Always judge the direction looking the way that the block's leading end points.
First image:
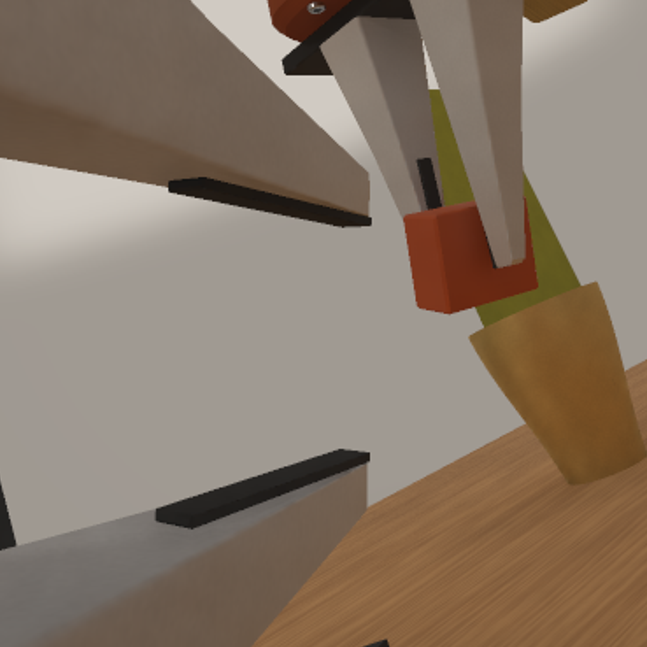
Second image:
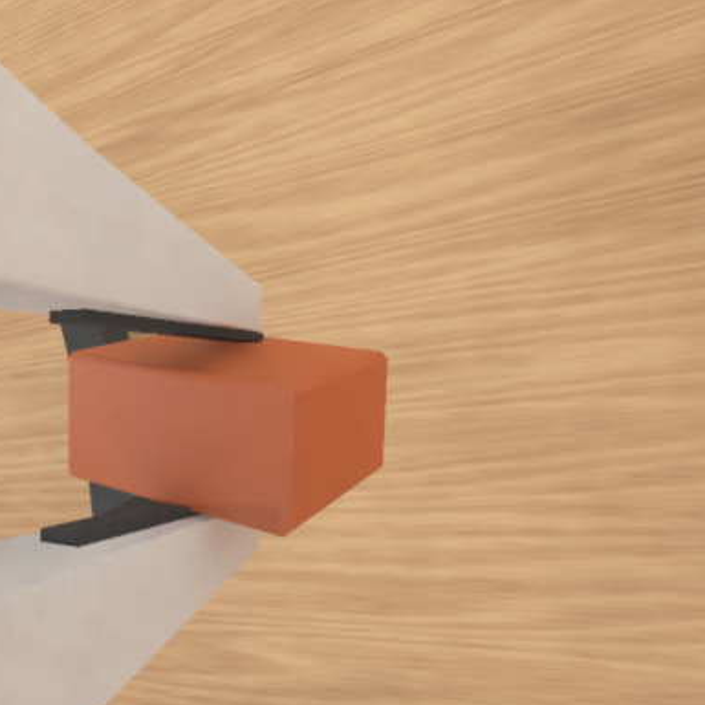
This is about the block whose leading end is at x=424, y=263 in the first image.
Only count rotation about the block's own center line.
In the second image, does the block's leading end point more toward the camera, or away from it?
Away

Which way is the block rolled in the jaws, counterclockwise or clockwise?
Counterclockwise
